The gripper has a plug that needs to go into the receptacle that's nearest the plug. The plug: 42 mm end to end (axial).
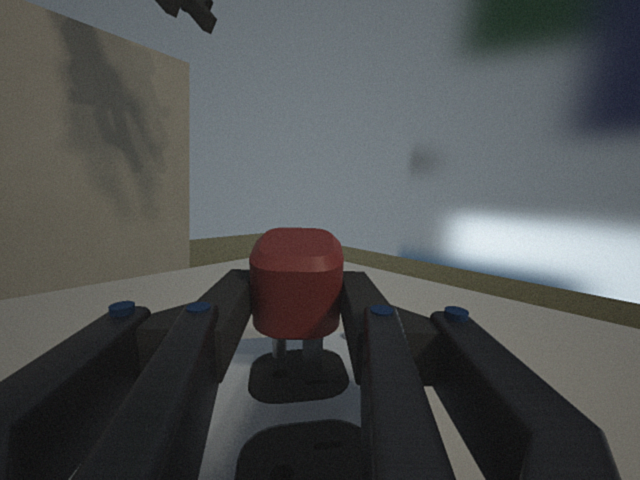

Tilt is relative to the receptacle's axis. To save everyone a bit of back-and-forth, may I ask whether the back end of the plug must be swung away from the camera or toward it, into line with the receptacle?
Away
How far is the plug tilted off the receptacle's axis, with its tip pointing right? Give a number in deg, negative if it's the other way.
-1.9
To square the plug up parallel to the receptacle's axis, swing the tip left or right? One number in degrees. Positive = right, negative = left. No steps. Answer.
1.9
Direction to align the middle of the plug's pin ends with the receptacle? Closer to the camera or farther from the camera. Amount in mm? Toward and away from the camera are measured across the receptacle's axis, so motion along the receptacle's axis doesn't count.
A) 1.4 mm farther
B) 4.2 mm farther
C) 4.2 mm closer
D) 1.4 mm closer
C
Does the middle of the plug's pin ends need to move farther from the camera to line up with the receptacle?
No
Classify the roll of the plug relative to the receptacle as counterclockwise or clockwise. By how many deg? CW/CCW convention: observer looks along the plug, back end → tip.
Clockwise, 6.3°
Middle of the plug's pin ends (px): [296, 355]
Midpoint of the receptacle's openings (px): [298, 372]
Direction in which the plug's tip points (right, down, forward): [-0.03, 0.92, 0.38]
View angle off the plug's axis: 48.1°
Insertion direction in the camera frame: [0.02, 0.98, 0.19]
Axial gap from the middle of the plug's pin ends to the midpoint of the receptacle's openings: 3.5 mm
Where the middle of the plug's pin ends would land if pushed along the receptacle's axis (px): [297, 364]
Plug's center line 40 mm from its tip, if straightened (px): [292, 239]
